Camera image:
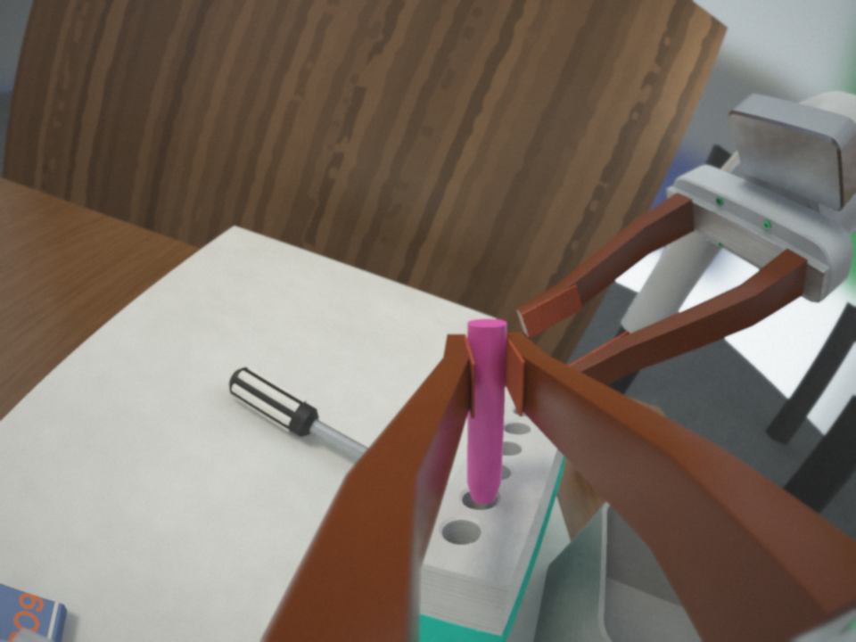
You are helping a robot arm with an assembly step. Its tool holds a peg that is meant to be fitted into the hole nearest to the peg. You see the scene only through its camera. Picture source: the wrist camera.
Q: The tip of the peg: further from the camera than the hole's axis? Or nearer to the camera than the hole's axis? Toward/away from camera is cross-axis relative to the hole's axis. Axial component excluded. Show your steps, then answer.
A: Tip at (483, 497), hole at (479, 497)
Gap along the axis ≈ 2.3 mm
Pushed straight in, it lands at (483, 502)
Its miss has a component of 5.3 px nearer to the camera
Scale that way ≈ 1.66 px/mm
Offset = 5.3 / 1.66 = 3.2 mm
=> Nearer
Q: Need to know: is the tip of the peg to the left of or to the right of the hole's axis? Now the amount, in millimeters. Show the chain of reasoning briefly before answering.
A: Tip at (483, 497), hole at (479, 497)
Gap along the axis ≈ 2.3 mm
Pushed straight in, it lands at (483, 502)
Its miss has a component of 3.6 px to the right
Scale that way ≈ 2.81 px/mm
Offset = 3.6 / 2.81 = 1.3 mm
=> Right, 1.3 mm
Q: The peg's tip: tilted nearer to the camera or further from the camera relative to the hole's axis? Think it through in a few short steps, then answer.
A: If it were straight, the peg would be seen about 53° from end-on
It's seen about 56° from end-on
Its rear end leans 56 - 53 = 3° further from the camera, so its tip points nearer to the camera
=> Nearer
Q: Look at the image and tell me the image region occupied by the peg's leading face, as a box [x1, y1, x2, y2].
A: [471, 491, 495, 504]
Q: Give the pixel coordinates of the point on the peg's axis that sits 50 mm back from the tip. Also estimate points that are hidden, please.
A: (486, 362)
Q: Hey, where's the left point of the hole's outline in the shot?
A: (462, 496)
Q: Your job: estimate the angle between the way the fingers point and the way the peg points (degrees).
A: 90°
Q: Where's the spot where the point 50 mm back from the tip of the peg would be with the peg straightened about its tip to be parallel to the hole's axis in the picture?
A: (488, 365)
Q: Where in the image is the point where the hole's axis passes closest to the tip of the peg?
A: (480, 492)
